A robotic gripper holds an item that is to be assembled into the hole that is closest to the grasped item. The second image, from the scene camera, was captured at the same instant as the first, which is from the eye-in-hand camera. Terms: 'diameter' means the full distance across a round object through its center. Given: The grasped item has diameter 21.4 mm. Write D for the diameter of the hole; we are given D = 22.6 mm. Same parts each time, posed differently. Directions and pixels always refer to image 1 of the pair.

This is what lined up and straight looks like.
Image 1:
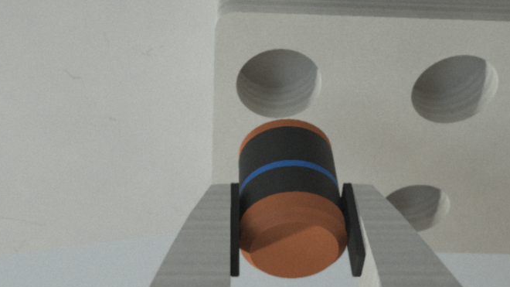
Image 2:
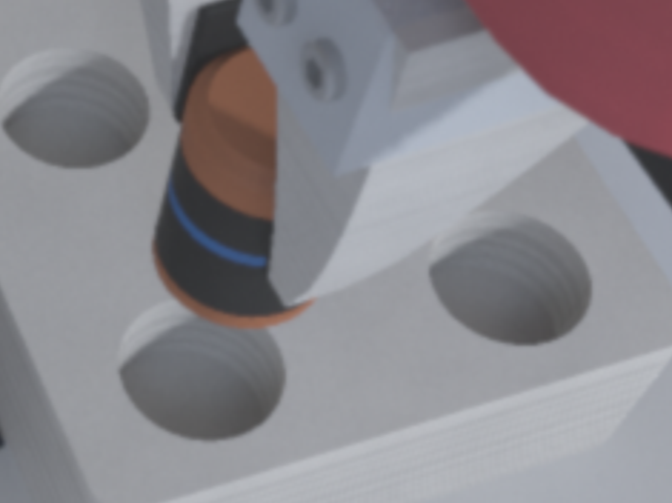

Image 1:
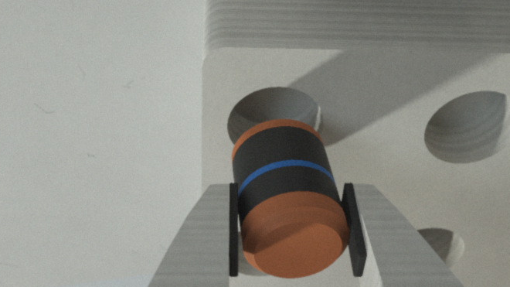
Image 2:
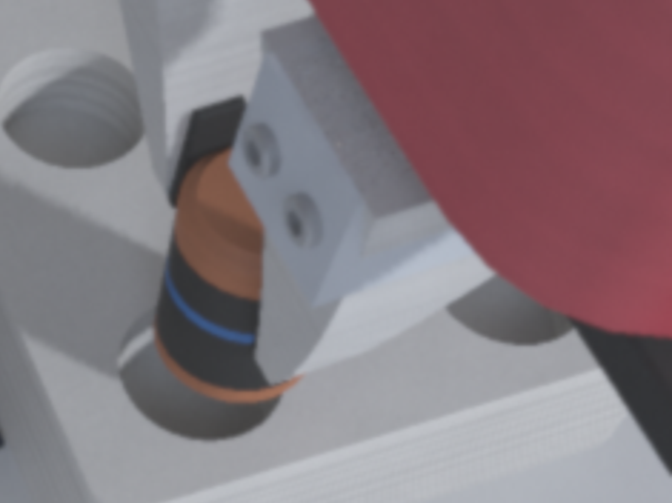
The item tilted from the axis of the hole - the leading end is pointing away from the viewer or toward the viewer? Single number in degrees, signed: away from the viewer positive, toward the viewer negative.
-1
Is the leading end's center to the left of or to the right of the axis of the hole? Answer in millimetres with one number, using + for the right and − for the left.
-0.3
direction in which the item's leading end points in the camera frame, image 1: [-0.09, -0.65, 0.75]

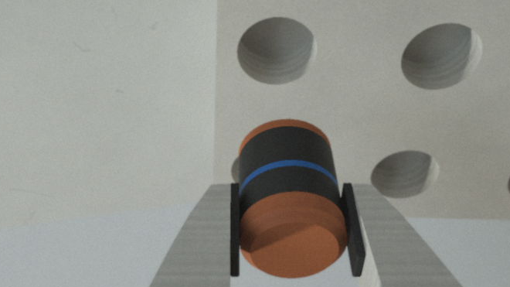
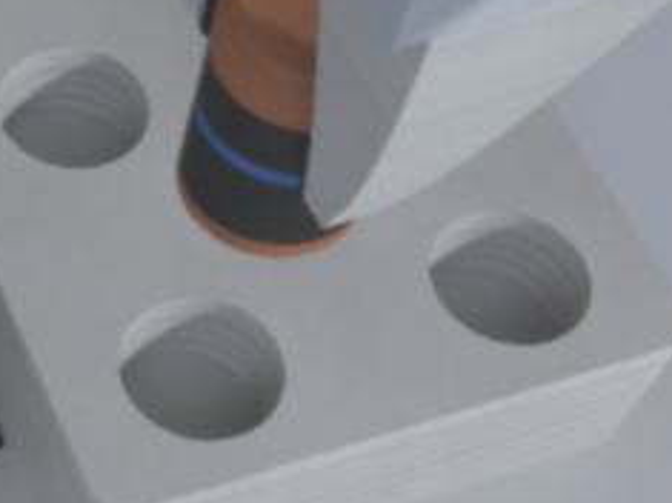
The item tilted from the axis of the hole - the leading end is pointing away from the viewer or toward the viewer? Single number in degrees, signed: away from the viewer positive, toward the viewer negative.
0
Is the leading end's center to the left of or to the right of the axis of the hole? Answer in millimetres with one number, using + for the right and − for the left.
-0.4
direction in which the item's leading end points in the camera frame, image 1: [0.00, -0.66, 0.76]

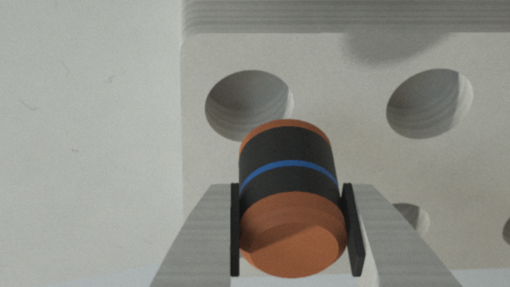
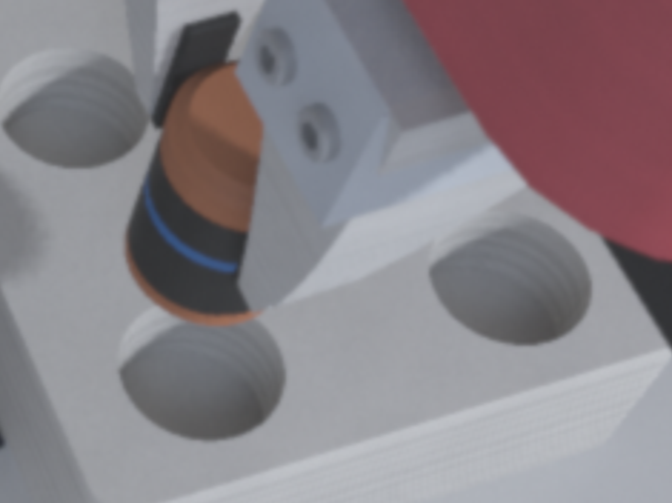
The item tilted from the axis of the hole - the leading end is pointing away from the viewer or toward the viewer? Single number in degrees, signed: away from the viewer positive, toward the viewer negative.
-1
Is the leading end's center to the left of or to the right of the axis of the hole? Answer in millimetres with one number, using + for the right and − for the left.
6.6
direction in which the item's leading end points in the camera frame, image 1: [0.00, -0.66, 0.76]
